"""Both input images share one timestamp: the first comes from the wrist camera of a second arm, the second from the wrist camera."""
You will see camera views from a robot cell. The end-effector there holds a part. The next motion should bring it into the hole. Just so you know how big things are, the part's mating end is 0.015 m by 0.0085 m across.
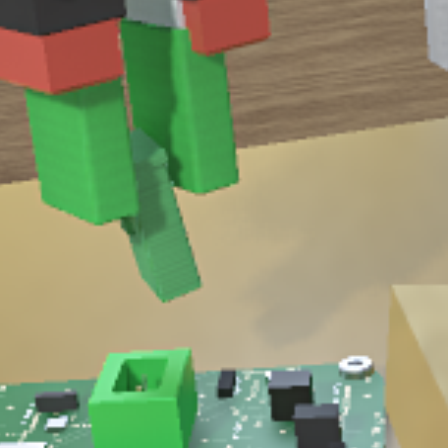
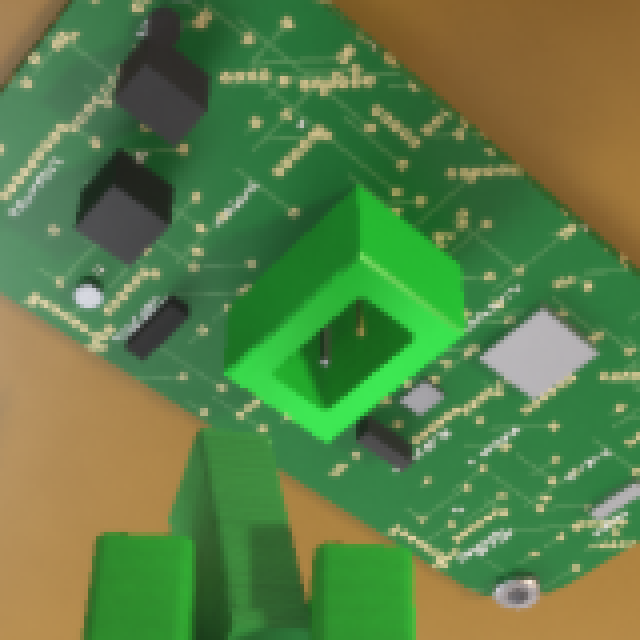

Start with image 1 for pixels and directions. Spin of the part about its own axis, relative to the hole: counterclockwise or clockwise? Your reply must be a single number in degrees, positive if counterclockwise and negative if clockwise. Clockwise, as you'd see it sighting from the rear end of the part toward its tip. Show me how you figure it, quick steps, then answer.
Across its tip, its midline runs from (151, 290) to (191, 273)
Matched to the hole, that would run from (150, 286) to (192, 277)
So it's rolled about 25° counterclockwise
Final answer: +25
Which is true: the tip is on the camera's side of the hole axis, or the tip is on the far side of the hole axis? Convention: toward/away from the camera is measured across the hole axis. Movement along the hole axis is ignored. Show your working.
Image 1: tip at (171, 282), hole at (140, 374)
Image 2: tip at (217, 478), hole at (342, 356)
Let g be the gap along the axis, d the offset away from image 1's camera, and s the offset to the right in image 1
s ≈ 8.3 mm
In image 1 it looks 16.6 mm out along the axis: 0.92 g + 0.39 d - 0.01 s = 16.6
In image 2 it looks -14.1 mm across the axis (right is positive): -0.54 d - 0.84 s = -14.1
Solving: g = 12.5 mm, d = 13.2 mm
Final answer: far side
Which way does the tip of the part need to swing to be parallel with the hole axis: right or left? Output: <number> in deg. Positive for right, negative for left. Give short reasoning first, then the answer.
Tip at (171, 282)
20 mm back along its center line: (142, 189)
If it were straight, that would be at (158, 182)
The difference has a component of 16.3 px left
At about 5.3 px/mm, that's 16.3 / 5.3 = 3.1 mm
Its rear end leans asin(3.1 / 20) = 9° that way, so its tip points right
Final answer: -9
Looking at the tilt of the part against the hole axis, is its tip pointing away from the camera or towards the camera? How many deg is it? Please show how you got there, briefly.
Tip at (171, 282)
20 mm back along its center line: (142, 189)
If it were straight, that would be at (158, 182)
The difference has a component of 2.9 px towards the camera
At about 1.49 px/mm, that's 2.9 / 1.49 = 1.9 mm
Its rear end leans asin(1.9 / 20) = 5° that way, so its tip points away from the camera
Final answer: 5 degrees away
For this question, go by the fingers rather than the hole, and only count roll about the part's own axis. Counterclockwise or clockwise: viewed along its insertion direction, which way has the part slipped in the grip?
It has slipped clockwise in the grip.
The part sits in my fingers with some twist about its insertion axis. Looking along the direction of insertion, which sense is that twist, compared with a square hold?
Clockwise
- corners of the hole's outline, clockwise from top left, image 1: (123, 359), (169, 356), (158, 390), (110, 393)
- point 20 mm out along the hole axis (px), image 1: (126, 274)
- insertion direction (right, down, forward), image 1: [0.13, 0.94, 0.32]
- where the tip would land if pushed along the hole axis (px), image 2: (223, 402)
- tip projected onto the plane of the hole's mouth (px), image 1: (179, 342)
